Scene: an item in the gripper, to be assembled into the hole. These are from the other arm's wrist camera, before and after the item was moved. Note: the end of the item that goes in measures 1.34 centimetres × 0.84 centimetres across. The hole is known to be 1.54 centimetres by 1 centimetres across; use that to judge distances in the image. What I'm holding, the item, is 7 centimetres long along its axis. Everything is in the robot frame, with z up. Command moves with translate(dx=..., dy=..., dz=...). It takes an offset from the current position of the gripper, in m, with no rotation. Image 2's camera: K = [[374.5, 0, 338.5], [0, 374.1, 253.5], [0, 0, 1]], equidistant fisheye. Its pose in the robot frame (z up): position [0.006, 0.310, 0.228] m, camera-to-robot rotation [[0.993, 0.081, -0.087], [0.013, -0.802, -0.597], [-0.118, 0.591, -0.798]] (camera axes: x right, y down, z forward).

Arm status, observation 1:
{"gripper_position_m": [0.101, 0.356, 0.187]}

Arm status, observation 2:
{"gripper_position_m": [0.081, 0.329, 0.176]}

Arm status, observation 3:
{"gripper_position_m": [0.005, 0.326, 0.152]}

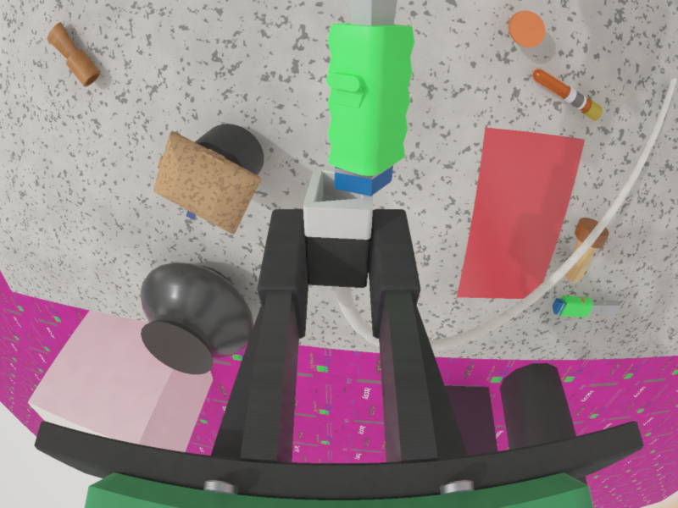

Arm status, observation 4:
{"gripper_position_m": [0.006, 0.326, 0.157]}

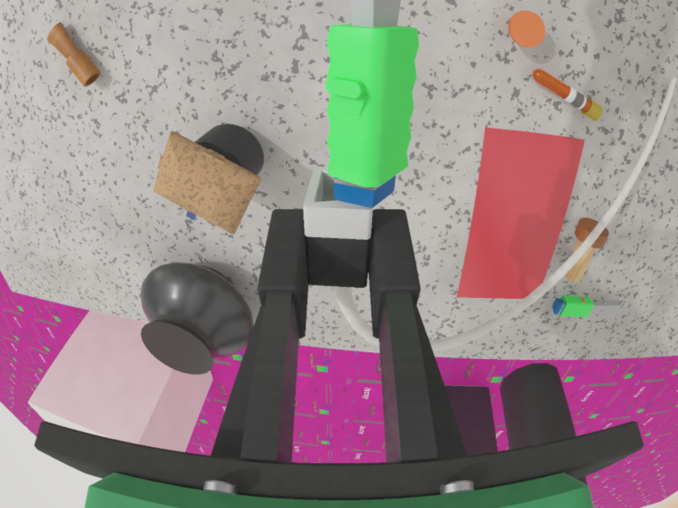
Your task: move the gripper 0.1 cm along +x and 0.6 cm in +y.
translate(dx=0.001, dy=0.006, dz=0.000)
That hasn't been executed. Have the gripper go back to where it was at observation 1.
translate(dx=0.095, dy=0.030, dz=0.030)
